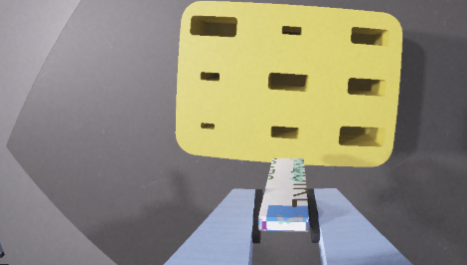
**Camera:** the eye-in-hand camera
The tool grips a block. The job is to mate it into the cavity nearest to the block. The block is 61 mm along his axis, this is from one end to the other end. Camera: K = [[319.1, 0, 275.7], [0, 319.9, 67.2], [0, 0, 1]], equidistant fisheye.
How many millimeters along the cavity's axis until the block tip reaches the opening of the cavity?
Unclear from nearly end-on: about 35 to 55 mm. A side view would help.
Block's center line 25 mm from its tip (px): (286, 181)

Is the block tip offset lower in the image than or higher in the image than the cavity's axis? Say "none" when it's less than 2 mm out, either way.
Lower

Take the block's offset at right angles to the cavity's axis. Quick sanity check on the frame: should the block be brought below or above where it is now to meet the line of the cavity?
Above
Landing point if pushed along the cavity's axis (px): (288, 142)

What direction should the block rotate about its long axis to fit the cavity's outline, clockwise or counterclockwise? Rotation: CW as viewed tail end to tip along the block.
Clockwise

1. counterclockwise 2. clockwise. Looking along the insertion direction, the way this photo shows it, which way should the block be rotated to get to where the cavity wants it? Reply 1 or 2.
2
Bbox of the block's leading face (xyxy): [273, 158, 303, 166]

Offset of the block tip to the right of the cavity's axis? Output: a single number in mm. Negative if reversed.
1.9

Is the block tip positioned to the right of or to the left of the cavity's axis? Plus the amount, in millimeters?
1.9 mm right
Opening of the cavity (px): (285, 132)
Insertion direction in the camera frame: [0.04, -0.02, 1.00]
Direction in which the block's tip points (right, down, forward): [0.06, -0.02, 1.00]
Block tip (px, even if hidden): (288, 162)
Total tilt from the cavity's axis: 1 degree
